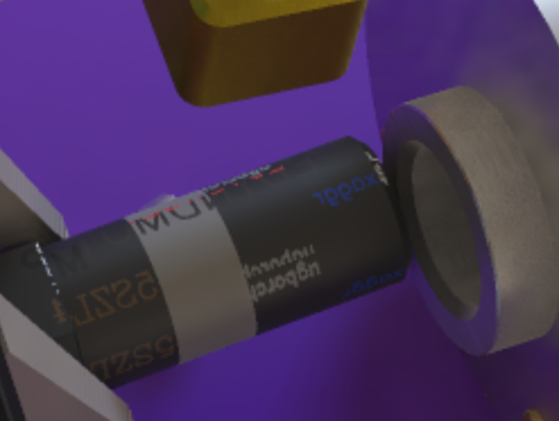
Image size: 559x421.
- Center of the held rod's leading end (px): x=383, y=204
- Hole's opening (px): x=437, y=230
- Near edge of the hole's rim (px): x=464, y=222
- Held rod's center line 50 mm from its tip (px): x=124, y=300
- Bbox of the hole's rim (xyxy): [402, 151, 475, 309]
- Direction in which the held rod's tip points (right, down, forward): [0.93, -0.33, 0.13]
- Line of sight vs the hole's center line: 71°
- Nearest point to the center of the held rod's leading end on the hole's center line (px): x=426, y=234
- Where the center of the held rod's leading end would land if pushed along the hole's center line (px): x=395, y=201
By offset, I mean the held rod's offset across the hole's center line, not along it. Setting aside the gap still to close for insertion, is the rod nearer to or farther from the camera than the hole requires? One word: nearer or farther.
farther
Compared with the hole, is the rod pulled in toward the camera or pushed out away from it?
Pushed out
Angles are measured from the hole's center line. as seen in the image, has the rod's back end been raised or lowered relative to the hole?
it's been lowered.
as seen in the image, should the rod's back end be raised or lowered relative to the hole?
it should be raised.
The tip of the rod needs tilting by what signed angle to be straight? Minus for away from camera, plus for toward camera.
-5°
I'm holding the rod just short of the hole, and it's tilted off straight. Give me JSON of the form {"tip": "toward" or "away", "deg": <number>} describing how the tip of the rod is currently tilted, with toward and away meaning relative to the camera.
{"tip": "toward", "deg": 5}
